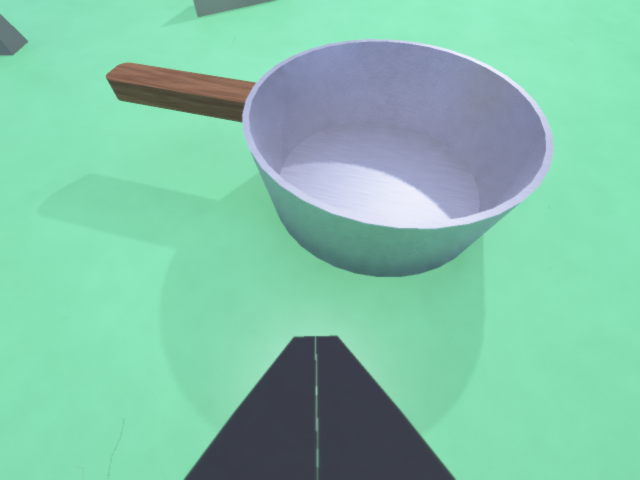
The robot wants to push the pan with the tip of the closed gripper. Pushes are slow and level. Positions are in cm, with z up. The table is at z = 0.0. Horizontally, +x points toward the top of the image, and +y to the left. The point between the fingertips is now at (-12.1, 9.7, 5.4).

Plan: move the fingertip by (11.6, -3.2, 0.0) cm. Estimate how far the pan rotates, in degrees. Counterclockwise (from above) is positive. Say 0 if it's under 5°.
0
